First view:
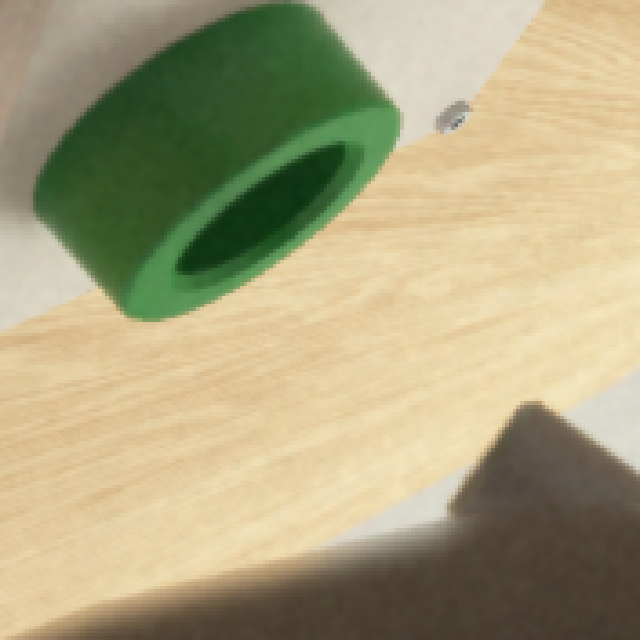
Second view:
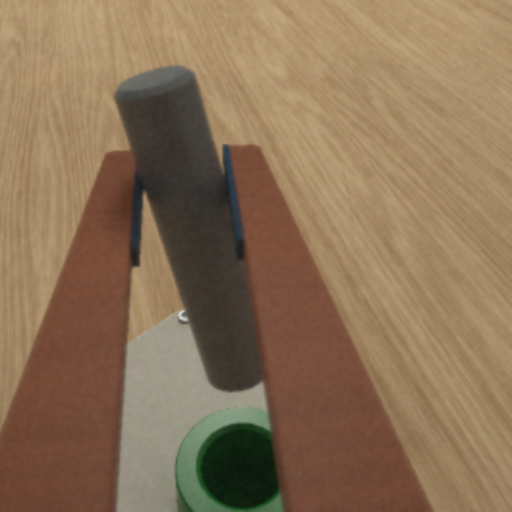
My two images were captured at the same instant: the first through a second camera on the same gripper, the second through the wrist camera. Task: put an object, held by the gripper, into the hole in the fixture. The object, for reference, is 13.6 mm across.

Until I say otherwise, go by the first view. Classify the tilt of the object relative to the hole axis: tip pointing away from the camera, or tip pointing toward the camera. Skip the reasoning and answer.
toward
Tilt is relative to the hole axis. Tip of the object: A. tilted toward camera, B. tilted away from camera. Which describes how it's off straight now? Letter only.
A
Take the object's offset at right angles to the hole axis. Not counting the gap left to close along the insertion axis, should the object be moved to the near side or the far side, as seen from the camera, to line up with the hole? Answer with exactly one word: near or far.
near
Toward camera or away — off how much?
2.6 mm away from the camera.
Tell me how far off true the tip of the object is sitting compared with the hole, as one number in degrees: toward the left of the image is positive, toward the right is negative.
15°
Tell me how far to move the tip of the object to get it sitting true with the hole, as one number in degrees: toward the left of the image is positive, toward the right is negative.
-15°
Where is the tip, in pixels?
[483, 454]
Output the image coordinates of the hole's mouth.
[269, 217]
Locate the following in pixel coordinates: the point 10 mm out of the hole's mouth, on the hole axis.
[350, 312]
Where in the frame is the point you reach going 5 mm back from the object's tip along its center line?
[531, 487]
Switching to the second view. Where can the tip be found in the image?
[241, 369]
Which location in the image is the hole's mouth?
[242, 464]
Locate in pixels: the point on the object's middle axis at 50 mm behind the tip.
[170, 136]
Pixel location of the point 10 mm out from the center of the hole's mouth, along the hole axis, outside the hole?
[243, 433]
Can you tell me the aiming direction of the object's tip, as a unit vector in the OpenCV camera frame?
[0.24, 0.90, 0.36]
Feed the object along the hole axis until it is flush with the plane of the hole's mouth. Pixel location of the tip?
[240, 452]
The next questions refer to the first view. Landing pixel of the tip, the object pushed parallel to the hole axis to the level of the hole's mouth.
[282, 218]
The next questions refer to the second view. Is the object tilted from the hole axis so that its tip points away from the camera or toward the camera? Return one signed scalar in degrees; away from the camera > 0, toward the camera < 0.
-8
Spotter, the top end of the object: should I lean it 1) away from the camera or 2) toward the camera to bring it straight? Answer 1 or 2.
2
